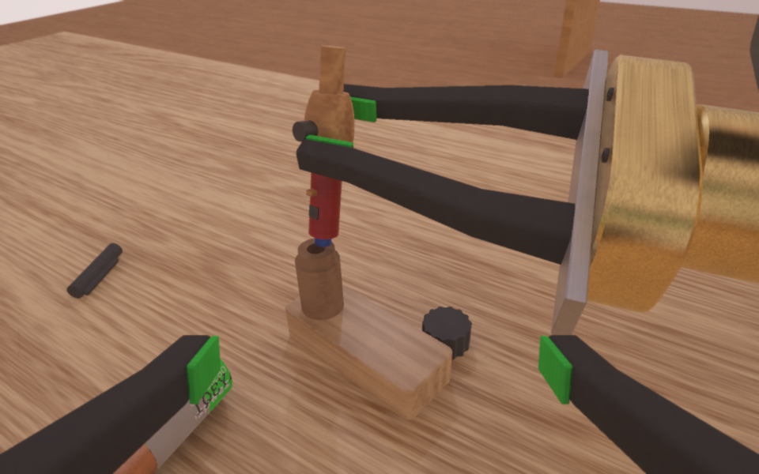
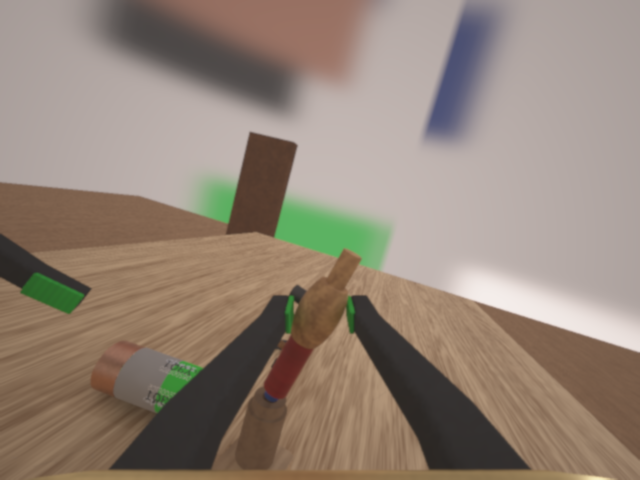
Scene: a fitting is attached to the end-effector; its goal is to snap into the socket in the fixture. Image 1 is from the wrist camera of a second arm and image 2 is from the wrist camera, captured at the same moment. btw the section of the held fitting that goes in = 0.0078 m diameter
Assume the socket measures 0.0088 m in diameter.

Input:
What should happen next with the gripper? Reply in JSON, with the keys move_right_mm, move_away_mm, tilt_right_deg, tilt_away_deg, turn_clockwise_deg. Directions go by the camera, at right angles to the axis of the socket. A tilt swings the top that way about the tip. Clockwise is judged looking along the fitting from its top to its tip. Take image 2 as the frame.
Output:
{"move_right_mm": -0.2, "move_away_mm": 3.8, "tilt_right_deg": -13, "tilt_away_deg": 2, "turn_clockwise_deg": 0}
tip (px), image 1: (323, 243)
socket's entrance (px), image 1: (316, 248)
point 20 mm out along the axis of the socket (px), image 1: (312, 211)
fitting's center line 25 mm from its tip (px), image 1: (325, 192)
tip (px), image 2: (271, 395)
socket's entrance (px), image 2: (270, 396)
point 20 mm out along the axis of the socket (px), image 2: (279, 362)
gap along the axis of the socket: 3.4 mm
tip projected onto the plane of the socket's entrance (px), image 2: (269, 401)
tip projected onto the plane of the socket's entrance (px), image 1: (323, 249)
